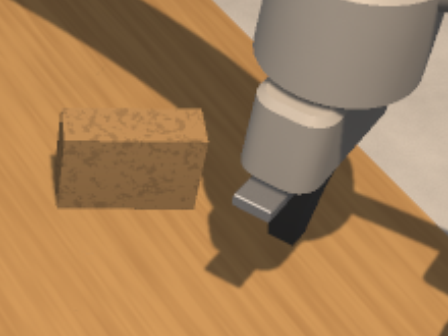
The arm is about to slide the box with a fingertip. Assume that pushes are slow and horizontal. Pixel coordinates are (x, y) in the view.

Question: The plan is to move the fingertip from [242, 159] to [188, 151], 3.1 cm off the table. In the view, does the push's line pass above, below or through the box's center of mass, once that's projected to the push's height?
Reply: Through it

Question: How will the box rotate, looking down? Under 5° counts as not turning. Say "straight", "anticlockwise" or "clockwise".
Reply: straight
